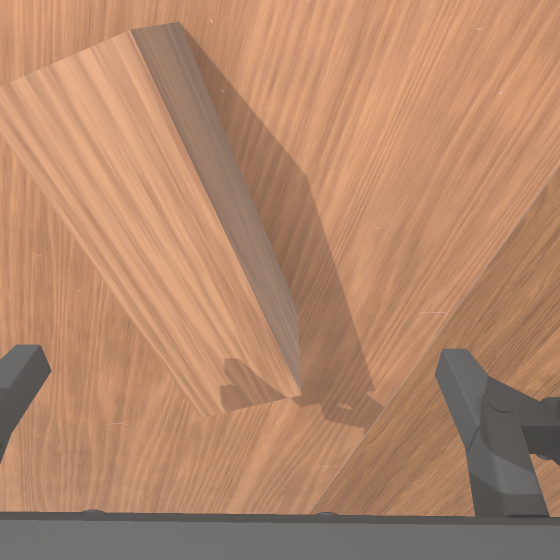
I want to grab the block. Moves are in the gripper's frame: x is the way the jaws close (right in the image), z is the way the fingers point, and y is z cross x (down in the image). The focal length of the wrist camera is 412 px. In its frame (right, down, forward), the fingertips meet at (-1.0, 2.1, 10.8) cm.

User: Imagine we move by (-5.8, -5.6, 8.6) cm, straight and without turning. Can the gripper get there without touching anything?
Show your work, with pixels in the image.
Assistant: Path of the gripper's tip: (242, 360) to (95, 75)
Height above the table: 11.6 cm to 2.9 cm
Nothing is in the way.
Answer: Yes

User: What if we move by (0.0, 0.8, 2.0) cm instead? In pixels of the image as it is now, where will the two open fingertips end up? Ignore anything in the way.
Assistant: (84, 329) and (412, 333)

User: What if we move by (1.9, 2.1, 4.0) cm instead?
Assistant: (166, 323) and (442, 326)

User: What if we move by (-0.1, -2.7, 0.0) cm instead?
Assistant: (5, 272) and (458, 277)

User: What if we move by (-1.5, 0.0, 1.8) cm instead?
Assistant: (24, 315) and (368, 318)

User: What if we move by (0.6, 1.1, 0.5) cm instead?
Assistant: (87, 374) and (444, 377)
